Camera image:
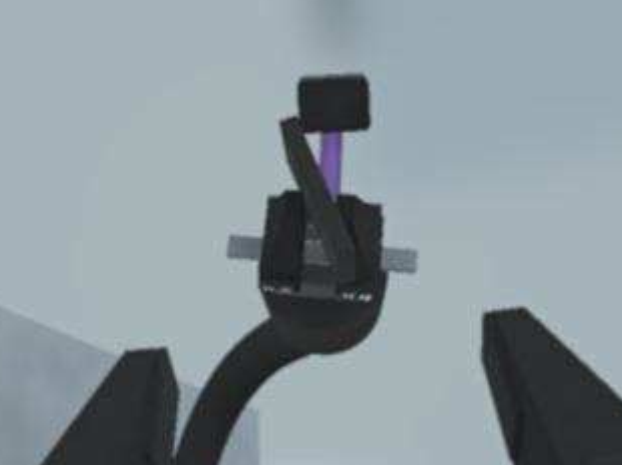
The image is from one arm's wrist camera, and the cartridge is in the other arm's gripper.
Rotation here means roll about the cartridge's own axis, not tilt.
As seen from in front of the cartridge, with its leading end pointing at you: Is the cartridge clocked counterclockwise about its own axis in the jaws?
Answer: Yes
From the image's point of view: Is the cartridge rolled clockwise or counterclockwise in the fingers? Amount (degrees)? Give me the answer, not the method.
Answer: Counterclockwise, 27°
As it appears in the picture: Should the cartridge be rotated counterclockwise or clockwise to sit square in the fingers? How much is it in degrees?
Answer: Clockwise, 27°
